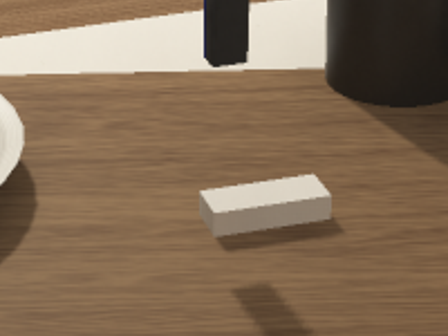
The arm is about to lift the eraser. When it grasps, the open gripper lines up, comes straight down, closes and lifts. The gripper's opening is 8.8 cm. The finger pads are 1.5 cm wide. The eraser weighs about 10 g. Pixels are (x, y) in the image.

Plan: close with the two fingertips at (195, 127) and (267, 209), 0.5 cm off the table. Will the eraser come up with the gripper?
No.
